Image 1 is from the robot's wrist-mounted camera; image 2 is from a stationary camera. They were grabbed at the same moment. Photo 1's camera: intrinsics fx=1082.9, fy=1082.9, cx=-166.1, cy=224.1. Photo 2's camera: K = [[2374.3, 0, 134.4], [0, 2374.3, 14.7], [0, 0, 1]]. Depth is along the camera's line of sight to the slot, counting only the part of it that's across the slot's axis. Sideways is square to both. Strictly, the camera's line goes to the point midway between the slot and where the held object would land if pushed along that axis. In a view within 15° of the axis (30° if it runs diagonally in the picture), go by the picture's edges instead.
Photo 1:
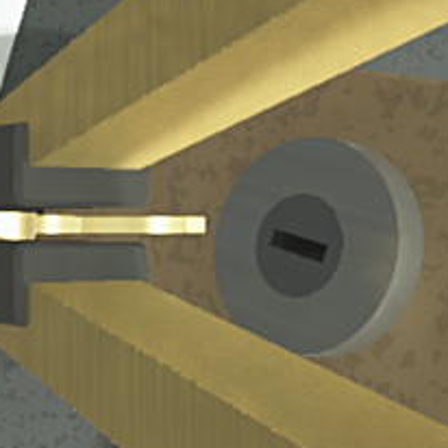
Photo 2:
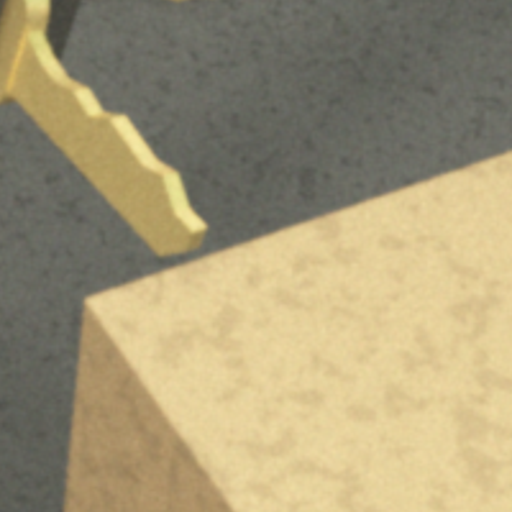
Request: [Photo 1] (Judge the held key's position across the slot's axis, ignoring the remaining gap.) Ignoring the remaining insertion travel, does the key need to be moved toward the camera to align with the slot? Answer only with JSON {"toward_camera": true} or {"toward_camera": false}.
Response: {"toward_camera": false}
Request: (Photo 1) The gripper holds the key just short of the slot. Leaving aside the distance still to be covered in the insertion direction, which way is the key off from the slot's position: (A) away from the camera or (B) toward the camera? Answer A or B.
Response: B
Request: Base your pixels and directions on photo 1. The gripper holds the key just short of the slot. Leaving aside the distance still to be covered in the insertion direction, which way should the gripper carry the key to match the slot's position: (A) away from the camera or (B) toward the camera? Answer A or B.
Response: A
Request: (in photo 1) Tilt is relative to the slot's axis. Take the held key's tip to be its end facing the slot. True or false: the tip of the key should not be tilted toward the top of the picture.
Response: True
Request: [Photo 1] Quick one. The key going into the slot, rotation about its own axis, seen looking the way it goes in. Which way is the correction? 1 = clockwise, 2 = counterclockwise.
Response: 1
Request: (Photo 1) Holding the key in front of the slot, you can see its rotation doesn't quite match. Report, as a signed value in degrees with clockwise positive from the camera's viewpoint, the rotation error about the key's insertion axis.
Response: -12 degrees
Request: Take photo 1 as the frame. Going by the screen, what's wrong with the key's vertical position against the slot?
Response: It's high
